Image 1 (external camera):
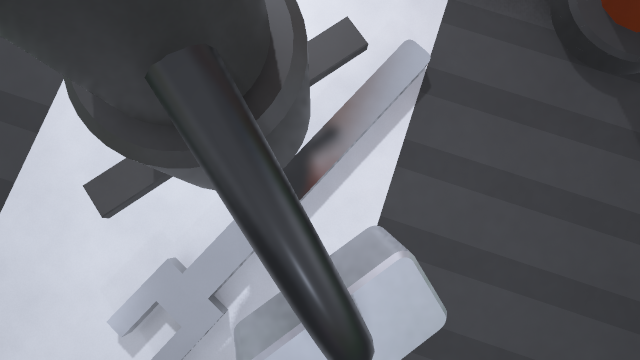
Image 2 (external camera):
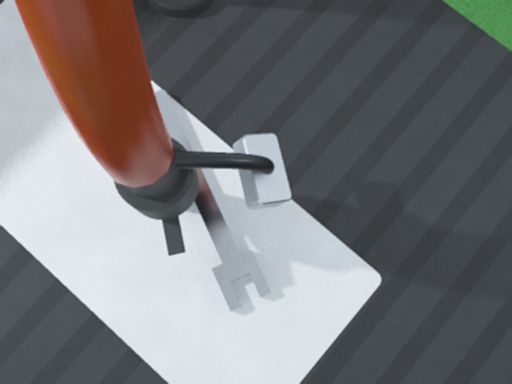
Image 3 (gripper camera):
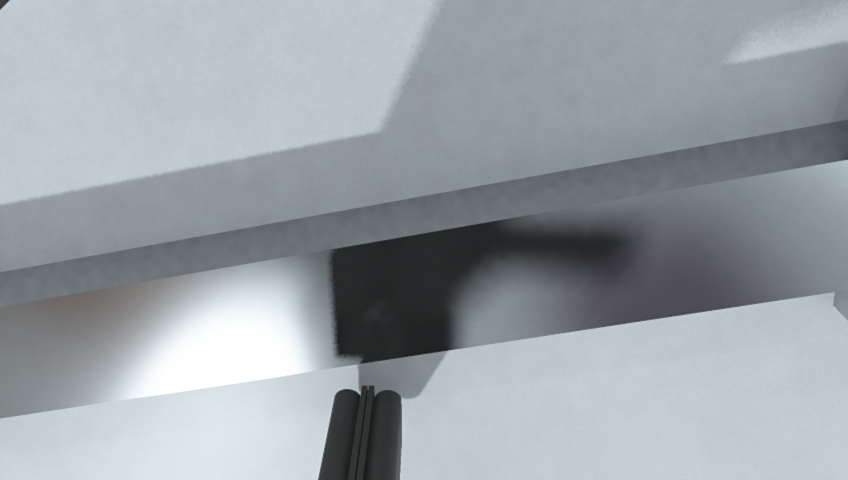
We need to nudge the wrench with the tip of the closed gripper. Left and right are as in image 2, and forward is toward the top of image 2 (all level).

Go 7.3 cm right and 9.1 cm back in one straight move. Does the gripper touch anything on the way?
Yes
